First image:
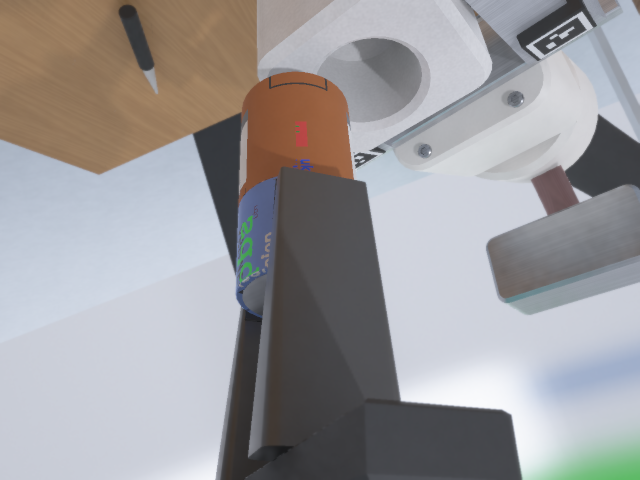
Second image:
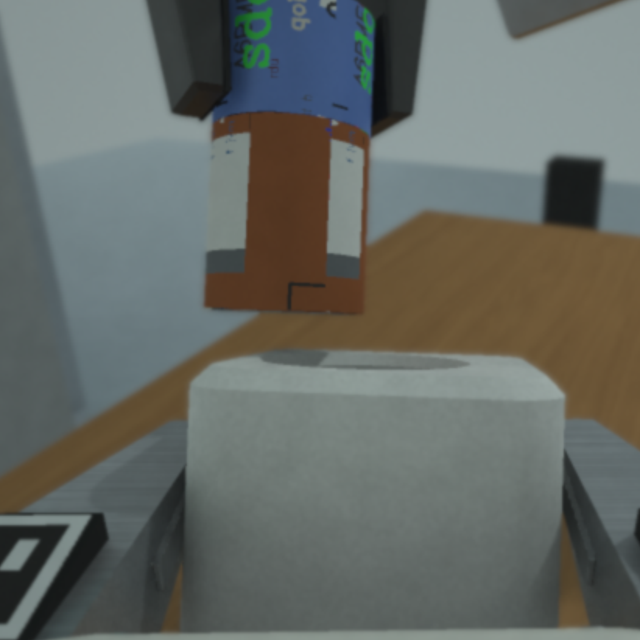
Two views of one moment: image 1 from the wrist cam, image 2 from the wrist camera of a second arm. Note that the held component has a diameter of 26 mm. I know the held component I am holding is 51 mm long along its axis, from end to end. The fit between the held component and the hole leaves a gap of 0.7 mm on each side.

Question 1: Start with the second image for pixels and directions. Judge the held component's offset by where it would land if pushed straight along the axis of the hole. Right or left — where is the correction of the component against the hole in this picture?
Right
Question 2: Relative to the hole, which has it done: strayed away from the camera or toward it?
away
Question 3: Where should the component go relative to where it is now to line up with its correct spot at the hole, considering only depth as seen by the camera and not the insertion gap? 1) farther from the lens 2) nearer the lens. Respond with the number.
2
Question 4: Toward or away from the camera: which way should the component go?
Toward the camera
